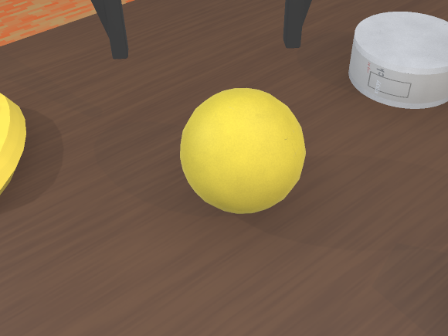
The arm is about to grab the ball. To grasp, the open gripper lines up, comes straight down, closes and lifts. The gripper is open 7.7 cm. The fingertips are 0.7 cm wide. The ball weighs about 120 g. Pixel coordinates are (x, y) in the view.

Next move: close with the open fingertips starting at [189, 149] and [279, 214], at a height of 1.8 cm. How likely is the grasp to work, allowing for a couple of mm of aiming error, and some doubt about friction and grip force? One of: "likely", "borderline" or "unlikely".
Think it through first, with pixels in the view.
Way in: clear.
The fingers overlap it by 5.3 cm from their tips.
Width at the pads: 7.1 cm
Once gripped, the pads press on it about 10° from head-on.
Weight: about 120 g
Center of mass: [242, 151], 0.9 cm horizontally from the middle of where it's gripped
The pads can hold that.
Answer: likely
